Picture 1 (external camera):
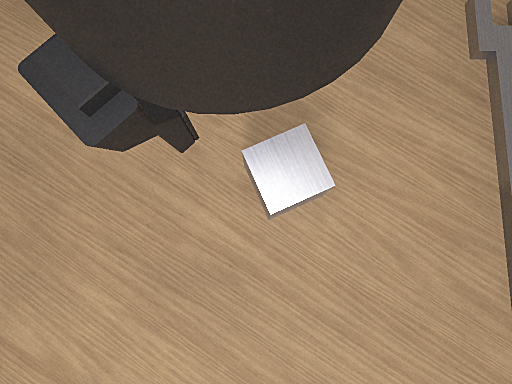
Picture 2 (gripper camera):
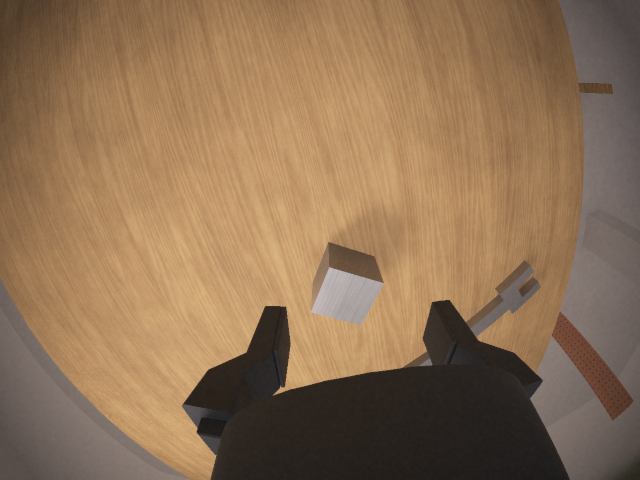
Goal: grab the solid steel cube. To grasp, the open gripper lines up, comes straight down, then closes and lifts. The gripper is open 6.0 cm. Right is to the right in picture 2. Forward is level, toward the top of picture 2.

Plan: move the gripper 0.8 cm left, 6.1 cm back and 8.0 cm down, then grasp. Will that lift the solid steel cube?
No.

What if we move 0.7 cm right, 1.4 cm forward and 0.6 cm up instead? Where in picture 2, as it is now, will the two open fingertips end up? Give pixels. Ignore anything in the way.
(302, 308) and (453, 301)

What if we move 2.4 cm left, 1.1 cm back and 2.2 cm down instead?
(249, 311) and (365, 311)

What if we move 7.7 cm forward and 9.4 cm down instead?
(301, 128) and (392, 129)

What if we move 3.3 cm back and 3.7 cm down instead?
(298, 324) and (397, 321)

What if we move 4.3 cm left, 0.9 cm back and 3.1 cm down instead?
(221, 296) and (328, 297)

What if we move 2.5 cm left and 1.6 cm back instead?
(239, 347) and (368, 348)

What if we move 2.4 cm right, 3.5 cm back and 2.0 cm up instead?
(344, 409) and (465, 394)

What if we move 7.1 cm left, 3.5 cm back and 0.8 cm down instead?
(175, 350) and (274, 360)
